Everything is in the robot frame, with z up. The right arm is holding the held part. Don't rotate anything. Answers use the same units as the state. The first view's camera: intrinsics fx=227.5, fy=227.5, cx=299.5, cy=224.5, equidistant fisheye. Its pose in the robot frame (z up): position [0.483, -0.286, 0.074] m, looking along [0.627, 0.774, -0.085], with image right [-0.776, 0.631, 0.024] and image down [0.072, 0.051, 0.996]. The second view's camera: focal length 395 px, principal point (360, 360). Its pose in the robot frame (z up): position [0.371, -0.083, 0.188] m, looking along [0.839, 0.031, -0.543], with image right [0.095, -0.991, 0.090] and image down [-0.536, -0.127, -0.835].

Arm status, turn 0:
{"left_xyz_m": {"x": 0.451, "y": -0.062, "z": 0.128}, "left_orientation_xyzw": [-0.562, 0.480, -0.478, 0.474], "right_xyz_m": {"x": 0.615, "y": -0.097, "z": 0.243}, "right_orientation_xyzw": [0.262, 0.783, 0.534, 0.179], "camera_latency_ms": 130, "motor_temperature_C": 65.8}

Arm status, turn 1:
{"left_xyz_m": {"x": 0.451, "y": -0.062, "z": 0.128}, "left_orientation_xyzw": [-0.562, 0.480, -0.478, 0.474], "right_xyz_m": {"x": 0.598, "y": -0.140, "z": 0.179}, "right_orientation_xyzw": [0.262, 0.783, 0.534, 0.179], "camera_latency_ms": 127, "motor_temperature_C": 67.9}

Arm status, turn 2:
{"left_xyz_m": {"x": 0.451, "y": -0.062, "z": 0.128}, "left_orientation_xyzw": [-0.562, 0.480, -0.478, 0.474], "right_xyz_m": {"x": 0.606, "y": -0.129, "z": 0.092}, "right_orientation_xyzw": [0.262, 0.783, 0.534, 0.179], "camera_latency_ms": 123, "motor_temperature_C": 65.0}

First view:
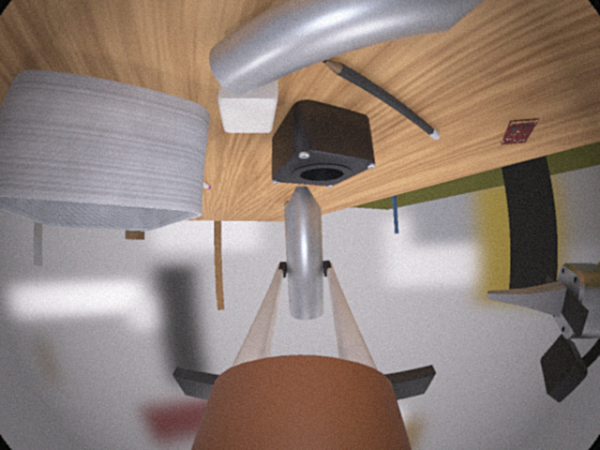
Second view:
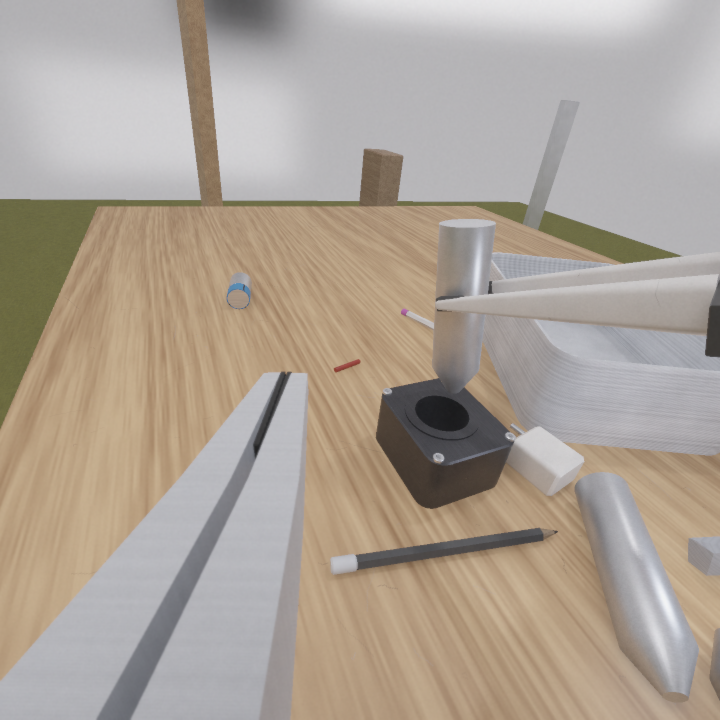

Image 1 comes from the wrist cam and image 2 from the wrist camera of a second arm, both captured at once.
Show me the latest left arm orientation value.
[-0.562, 0.480, -0.478, 0.474]
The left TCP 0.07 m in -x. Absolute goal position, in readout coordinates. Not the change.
{"x": 0.381, "y": -0.062, "z": 0.128}
